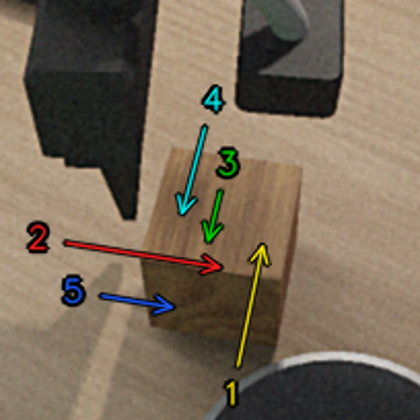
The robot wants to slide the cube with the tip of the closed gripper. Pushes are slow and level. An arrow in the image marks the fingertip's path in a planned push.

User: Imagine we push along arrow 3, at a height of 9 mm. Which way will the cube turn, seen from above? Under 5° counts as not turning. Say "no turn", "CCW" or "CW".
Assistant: CCW

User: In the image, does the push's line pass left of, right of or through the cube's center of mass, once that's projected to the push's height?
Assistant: Left of it

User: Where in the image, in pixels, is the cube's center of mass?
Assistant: (224, 248)

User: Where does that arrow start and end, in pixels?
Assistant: From (220, 191) to (208, 240)
